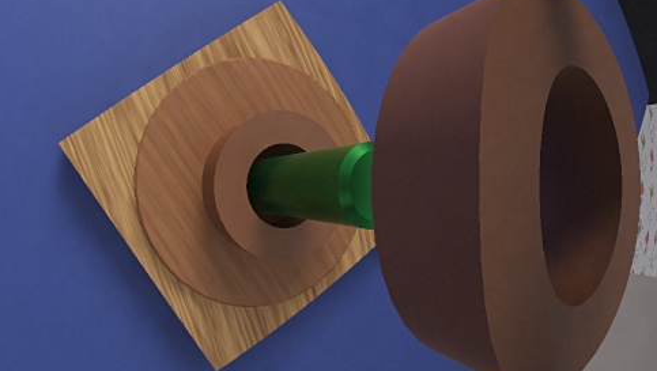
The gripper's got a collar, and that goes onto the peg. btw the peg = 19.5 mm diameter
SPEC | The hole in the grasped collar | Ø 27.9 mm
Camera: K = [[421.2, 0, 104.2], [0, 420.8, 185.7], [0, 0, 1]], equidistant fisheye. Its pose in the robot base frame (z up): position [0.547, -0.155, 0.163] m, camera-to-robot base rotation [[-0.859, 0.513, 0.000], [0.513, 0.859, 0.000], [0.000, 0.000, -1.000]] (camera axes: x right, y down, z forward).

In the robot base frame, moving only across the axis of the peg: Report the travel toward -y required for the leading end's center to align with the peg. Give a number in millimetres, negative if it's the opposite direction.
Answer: -2
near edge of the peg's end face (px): (349, 185)
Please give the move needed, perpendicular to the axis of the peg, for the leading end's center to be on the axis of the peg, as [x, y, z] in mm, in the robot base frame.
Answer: [-3.0, 1.6, 0.0]
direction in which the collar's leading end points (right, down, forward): [0.00, 0.00, 1.00]
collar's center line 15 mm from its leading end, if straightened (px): (575, 186)
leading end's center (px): (493, 186)
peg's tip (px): (377, 185)
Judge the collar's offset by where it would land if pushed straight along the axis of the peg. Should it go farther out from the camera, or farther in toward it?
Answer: Farther out from the camera, 3 mm.
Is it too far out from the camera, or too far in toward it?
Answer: Too far in toward the camera, 3 mm.
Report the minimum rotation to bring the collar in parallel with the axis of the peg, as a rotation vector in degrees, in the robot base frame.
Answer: [0, 0, 0]
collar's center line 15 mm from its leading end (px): (575, 186)
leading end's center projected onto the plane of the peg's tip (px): (365, 186)
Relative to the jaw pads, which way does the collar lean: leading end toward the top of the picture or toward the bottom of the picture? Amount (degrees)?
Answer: 0°
